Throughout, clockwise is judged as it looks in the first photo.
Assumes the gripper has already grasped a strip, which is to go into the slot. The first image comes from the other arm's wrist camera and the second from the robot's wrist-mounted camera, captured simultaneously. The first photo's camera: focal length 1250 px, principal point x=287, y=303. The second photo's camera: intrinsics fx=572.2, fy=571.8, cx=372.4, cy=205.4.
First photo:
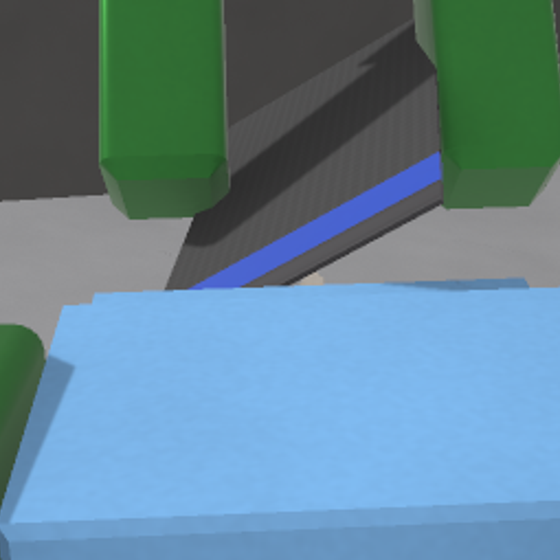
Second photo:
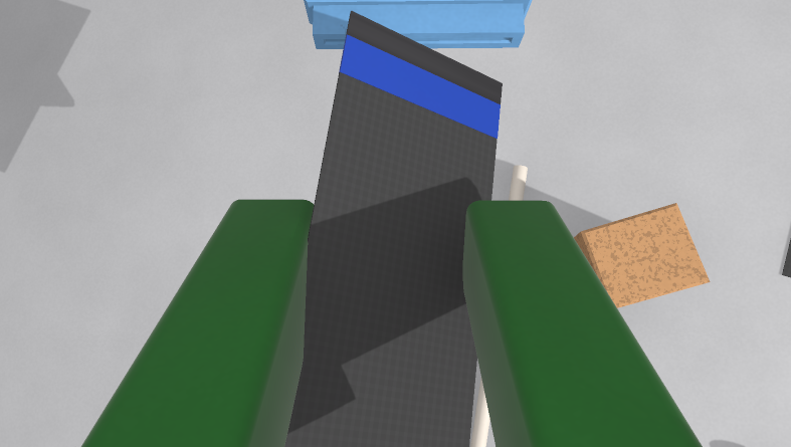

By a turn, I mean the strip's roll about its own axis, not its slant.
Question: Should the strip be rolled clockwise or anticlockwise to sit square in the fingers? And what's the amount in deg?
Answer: 31° clockwise
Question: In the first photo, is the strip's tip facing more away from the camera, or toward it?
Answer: toward
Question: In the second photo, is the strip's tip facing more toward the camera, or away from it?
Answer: away
